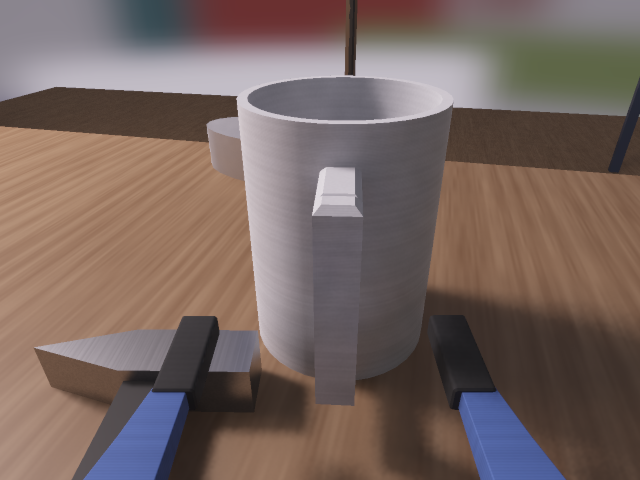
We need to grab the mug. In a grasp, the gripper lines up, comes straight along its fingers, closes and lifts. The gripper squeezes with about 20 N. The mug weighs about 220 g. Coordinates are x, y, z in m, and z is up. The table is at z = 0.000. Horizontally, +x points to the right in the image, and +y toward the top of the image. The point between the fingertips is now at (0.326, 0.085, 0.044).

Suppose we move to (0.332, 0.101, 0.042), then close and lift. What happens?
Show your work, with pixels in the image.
Open fingertips: (246, 296) and (434, 295)
Their height above the table: 0.042 m
Way in: clear.
The fingers overlap it by 0.027 m from their tips.
Width at the pads: 0.011 m
Once gripped, the pads press on it head-on.
Weight: about 220 g
Center of mass: (340, 243)
The pads can hold that.
Answer: It's held firmly, and lifts cleanly.

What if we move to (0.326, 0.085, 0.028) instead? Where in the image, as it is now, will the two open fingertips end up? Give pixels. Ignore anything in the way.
(224, 362) and (422, 362)

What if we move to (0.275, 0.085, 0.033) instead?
(60, 351) and (260, 351)

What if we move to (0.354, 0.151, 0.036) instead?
(313, 237) and (456, 236)

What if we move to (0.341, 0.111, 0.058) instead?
(275, 239) and (462, 238)

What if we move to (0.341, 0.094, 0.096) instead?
(258, 147) and (500, 146)

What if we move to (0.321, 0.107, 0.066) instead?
(209, 224) and (406, 223)

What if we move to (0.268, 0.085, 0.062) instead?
(5, 274) and (229, 274)
